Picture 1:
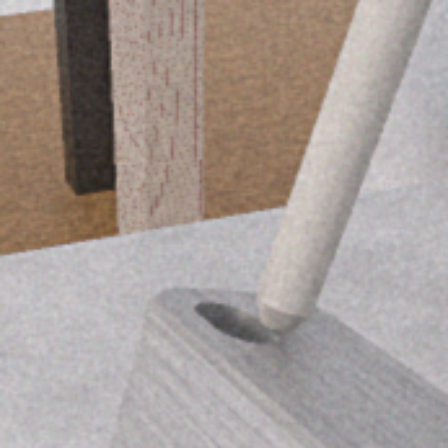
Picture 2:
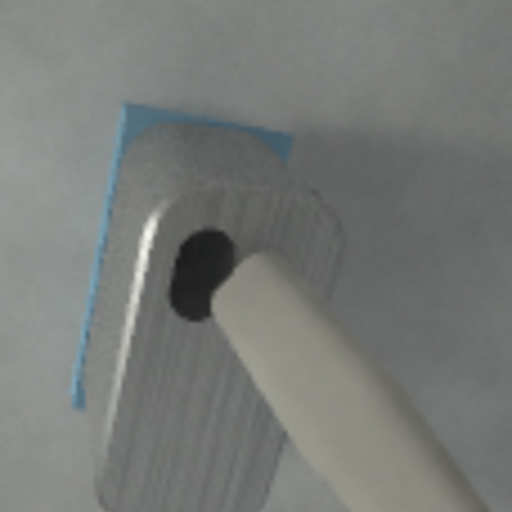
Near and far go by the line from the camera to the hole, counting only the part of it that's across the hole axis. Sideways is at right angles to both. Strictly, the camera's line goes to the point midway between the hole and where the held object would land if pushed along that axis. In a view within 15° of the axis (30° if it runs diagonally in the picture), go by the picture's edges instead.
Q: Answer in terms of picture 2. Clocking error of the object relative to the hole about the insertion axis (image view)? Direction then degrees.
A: CW 33 deg
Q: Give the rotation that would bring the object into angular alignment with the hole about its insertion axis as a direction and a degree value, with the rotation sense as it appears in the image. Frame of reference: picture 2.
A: anticlockwise 33 deg
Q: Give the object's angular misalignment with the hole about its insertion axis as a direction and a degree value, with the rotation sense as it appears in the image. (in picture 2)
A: clockwise 33 deg
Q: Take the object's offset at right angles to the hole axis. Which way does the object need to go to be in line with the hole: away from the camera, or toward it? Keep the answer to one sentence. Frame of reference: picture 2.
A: It needs to go toward the camera.
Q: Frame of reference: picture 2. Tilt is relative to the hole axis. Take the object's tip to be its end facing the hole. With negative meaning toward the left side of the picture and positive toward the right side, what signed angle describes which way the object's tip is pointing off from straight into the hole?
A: -3°
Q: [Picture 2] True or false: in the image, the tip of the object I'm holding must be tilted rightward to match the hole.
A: True
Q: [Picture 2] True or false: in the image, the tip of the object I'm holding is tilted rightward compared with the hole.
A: False
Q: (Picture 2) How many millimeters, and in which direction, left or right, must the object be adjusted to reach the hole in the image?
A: 5.9 mm, left
